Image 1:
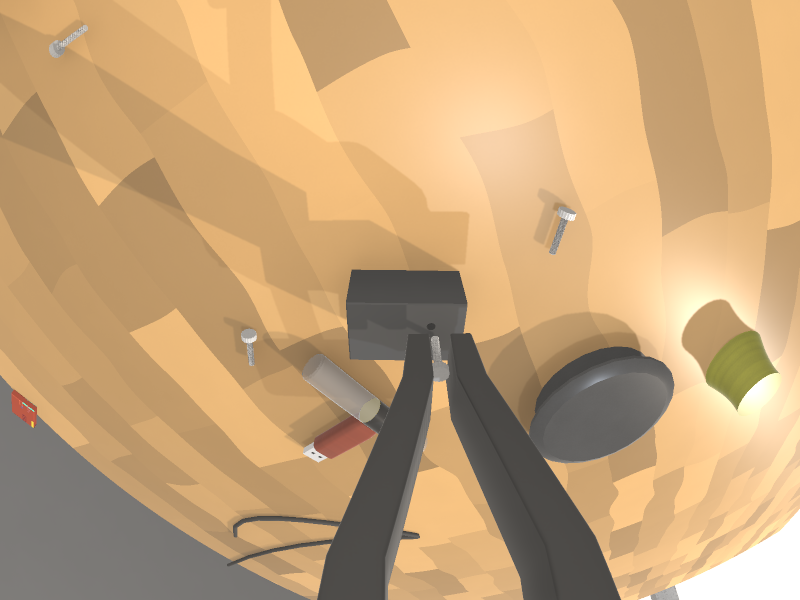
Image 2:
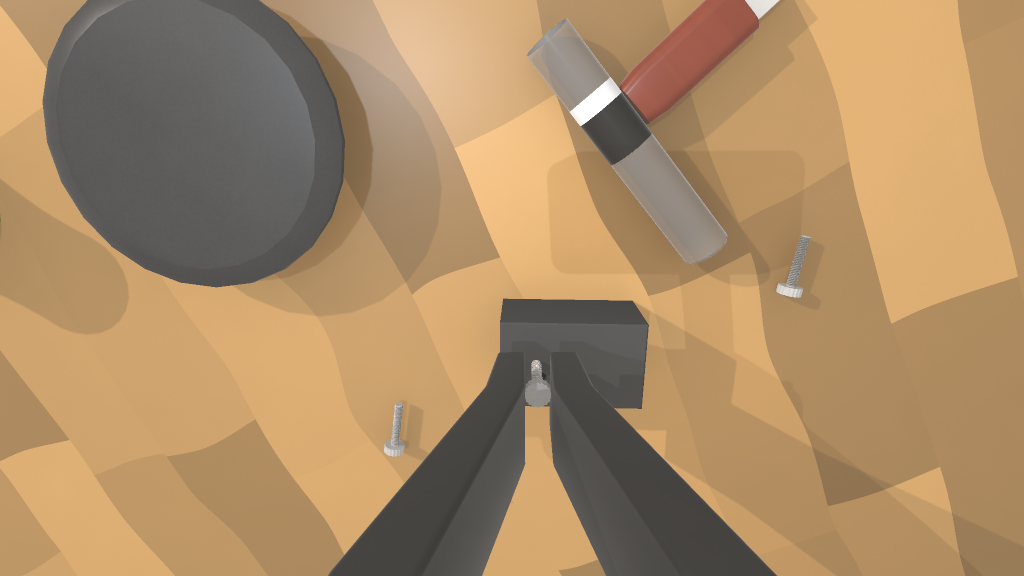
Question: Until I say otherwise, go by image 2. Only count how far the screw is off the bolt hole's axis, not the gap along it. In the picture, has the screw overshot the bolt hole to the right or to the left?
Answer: It has overshot to the left.
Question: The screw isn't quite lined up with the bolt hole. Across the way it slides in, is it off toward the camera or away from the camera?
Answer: toward
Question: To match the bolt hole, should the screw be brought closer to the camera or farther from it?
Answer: Farther
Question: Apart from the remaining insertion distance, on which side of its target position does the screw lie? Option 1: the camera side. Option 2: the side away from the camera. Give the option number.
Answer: 1
